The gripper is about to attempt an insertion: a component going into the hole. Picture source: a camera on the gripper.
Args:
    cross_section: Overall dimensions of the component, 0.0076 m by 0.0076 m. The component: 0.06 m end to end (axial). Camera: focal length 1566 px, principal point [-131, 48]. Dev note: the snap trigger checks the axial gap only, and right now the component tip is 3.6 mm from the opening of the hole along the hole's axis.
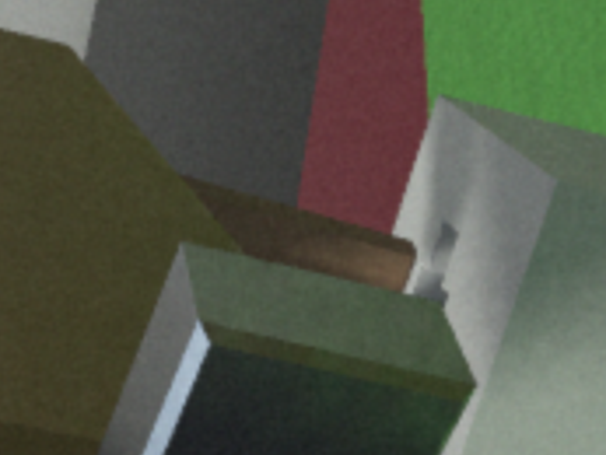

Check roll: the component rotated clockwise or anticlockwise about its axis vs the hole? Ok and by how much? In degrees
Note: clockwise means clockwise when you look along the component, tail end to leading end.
Clockwise, 14.8 degrees
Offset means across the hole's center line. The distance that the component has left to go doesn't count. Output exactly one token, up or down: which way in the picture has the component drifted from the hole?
down
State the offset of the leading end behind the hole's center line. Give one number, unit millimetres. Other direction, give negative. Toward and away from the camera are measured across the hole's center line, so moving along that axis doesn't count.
-2.6
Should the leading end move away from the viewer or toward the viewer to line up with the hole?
Away
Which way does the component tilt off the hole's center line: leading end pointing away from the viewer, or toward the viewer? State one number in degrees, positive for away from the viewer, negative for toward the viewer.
-12.7
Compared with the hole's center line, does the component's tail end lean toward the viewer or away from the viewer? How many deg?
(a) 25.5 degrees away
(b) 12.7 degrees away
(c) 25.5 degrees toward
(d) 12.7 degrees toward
b
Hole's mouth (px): [436, 268]
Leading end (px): [405, 283]
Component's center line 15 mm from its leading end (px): [248, 237]
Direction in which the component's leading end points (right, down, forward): [0.94, 0.27, -0.21]
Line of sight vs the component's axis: 82.1 degrees
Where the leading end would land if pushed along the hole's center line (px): [442, 292]
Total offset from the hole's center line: 3.3 mm
